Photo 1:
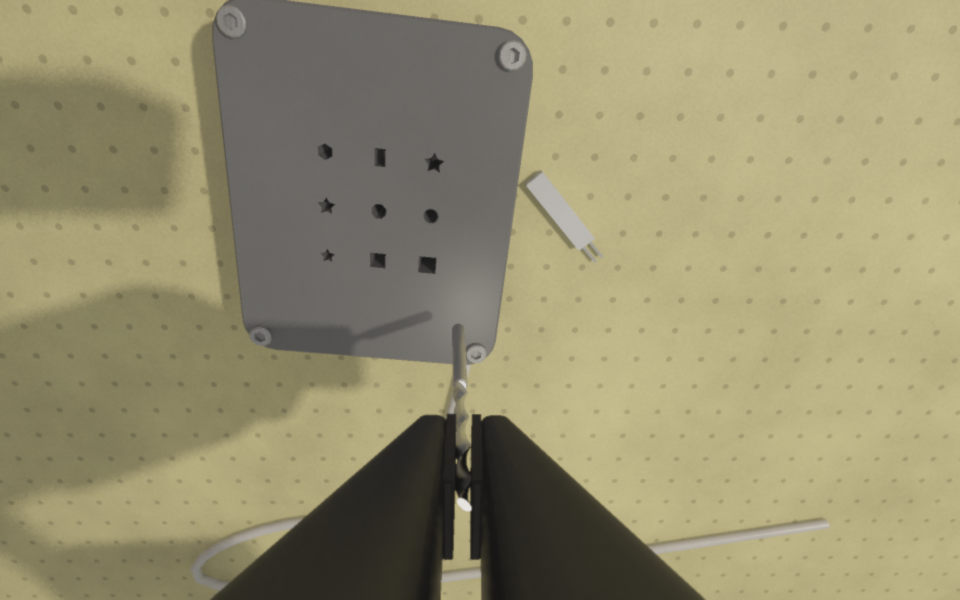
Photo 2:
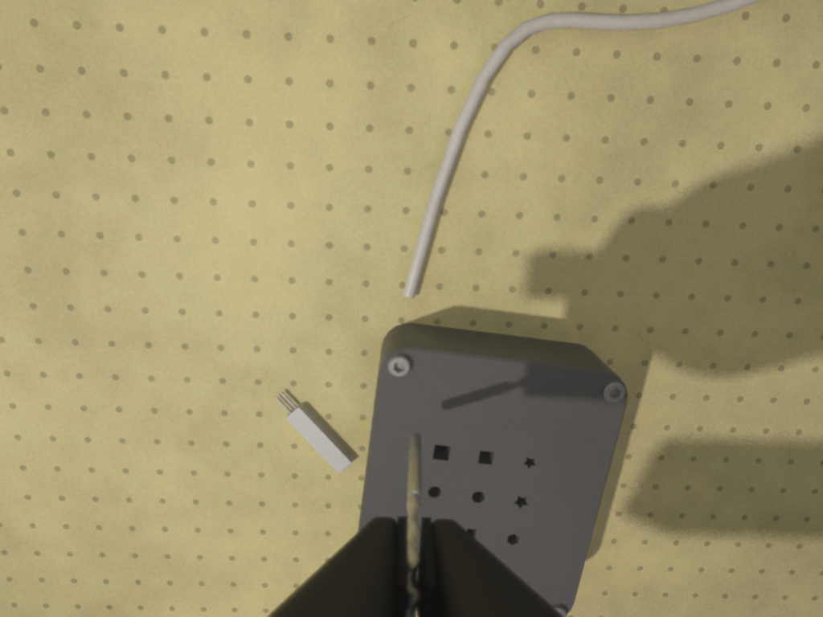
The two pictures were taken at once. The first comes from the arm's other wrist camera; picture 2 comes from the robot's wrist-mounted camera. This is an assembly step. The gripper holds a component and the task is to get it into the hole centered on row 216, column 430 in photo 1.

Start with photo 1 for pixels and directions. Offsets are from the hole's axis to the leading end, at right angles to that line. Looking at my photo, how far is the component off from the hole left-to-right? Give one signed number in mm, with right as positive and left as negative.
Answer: +10.5 mm
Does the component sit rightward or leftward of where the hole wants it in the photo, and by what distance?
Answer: Rightward, 10.5 mm
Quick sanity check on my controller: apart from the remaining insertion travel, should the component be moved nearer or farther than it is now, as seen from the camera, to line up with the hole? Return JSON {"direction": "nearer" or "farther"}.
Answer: {"direction": "nearer"}
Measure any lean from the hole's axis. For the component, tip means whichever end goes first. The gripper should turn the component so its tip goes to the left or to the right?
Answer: So the tip goes to the right.
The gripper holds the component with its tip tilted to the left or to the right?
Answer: The tip is tilted to the left.
